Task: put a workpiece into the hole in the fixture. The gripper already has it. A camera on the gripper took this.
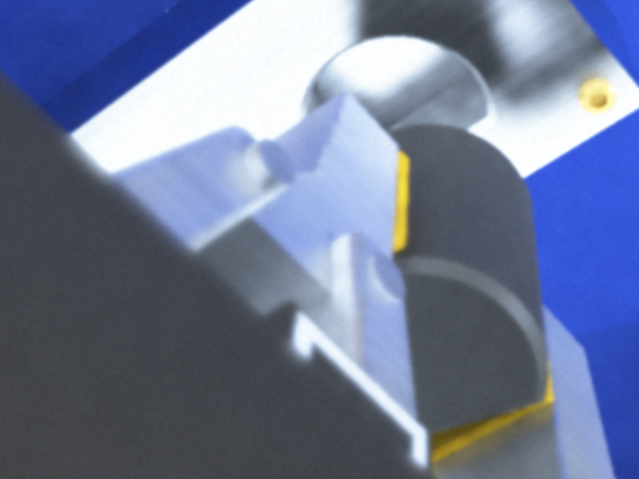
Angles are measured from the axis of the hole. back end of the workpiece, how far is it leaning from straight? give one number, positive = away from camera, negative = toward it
-8.9°
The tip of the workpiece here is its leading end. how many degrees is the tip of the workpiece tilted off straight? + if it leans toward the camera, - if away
-8.9°
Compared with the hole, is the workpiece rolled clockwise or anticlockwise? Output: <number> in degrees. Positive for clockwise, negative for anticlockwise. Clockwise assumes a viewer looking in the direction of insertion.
+15.9
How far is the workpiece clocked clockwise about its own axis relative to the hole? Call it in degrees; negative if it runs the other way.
+15.9
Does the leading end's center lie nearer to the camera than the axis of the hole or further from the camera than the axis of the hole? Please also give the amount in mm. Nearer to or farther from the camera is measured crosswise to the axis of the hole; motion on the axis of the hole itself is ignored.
Further, 2.1 mm
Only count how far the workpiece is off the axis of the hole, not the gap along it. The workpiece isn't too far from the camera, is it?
Yes, it is.
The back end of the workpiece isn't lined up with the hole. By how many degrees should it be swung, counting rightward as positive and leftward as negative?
+3.2°
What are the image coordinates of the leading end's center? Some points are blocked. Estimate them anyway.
(432, 212)
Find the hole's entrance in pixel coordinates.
(397, 122)
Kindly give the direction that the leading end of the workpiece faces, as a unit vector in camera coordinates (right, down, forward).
[0.08, -0.30, 0.95]
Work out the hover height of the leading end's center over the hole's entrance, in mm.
19.6 mm
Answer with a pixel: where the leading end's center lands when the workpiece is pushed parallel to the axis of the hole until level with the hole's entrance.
(430, 134)
